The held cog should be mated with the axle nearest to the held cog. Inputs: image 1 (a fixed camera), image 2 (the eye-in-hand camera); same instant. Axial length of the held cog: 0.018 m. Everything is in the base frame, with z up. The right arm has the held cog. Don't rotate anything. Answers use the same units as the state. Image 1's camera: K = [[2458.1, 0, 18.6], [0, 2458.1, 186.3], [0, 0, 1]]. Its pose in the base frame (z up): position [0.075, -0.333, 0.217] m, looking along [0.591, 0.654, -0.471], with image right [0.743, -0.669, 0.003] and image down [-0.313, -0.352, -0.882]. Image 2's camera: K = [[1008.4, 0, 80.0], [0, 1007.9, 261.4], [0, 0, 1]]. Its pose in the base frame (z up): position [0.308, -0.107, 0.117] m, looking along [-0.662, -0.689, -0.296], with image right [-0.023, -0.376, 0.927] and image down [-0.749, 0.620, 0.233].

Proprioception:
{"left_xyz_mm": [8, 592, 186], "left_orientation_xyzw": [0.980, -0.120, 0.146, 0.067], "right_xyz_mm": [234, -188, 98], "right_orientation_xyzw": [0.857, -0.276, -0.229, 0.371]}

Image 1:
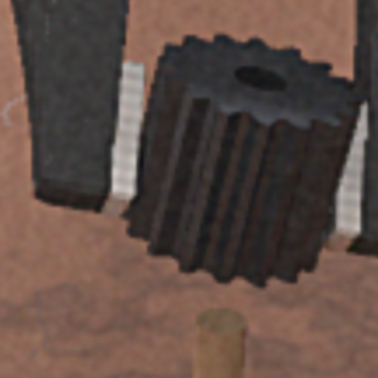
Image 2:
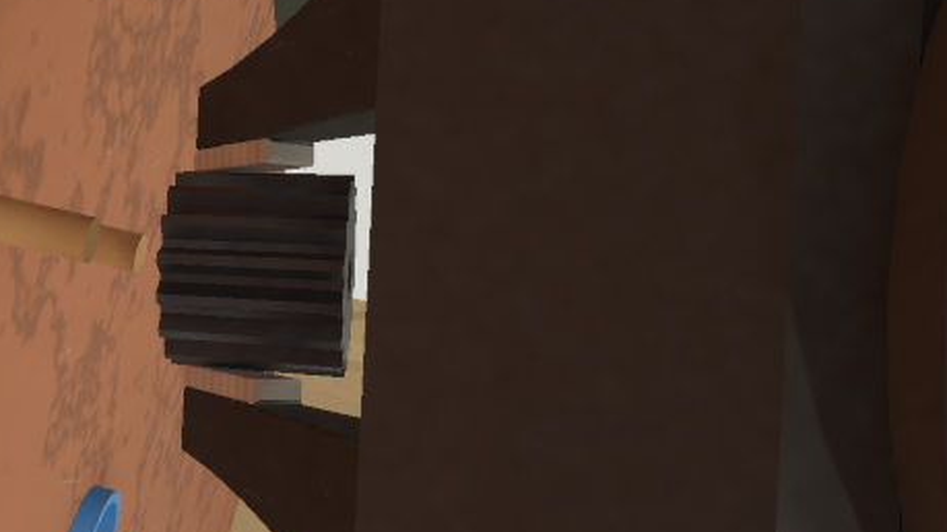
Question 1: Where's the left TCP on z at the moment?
186 mm
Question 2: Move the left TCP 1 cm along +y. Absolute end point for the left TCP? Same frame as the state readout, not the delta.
[8, 602, 186]
